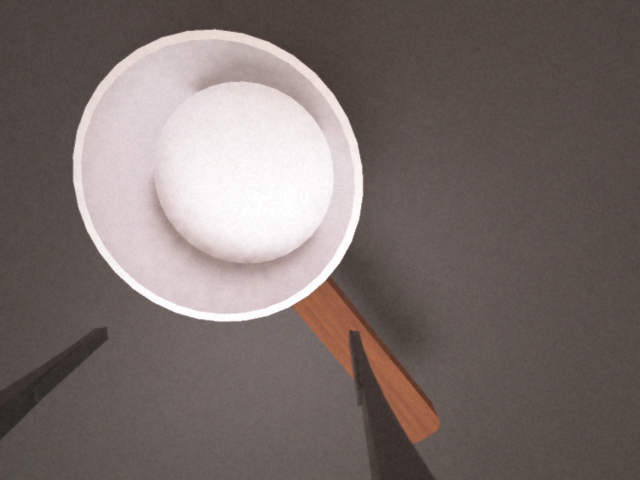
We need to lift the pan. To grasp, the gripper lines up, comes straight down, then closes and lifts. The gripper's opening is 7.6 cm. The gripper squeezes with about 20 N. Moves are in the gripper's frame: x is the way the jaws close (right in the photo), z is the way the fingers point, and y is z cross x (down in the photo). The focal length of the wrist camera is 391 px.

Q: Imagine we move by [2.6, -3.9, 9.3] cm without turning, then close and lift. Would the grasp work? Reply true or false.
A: true

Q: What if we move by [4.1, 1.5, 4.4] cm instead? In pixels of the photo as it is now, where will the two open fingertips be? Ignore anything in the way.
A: [259, 317] and [434, 319]

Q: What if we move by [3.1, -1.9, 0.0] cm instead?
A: [203, 277] and [452, 280]

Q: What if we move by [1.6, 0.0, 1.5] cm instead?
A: [175, 313] and [390, 315]

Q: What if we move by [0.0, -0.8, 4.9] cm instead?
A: [165, 263] and [341, 265]

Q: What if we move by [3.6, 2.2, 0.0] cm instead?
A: [225, 395] and [456, 398]

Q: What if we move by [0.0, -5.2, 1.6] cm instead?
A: [115, 164] and [349, 166]

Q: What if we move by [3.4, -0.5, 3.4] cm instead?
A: [237, 282] and [427, 284]
